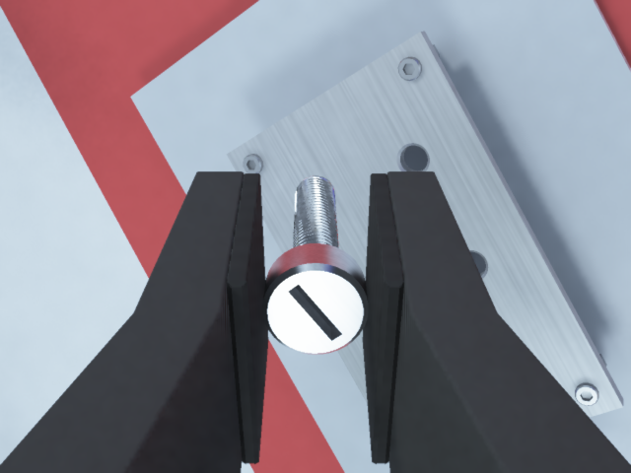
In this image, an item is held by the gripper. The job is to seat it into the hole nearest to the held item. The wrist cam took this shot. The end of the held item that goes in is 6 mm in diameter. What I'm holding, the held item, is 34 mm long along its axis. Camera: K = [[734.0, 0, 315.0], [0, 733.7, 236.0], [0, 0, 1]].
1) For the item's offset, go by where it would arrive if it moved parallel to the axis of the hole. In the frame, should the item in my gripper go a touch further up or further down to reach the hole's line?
down
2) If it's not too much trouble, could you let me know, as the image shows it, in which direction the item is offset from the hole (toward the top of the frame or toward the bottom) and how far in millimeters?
Toward the top of the frame, 5.6 mm
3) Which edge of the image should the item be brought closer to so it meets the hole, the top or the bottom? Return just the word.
bottom
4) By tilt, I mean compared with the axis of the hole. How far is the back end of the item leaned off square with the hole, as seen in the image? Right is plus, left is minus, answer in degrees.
23°
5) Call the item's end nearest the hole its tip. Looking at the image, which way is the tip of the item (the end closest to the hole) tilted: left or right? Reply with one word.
left
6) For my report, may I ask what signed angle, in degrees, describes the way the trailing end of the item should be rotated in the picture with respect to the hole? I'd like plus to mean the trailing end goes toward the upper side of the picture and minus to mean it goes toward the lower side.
+8°
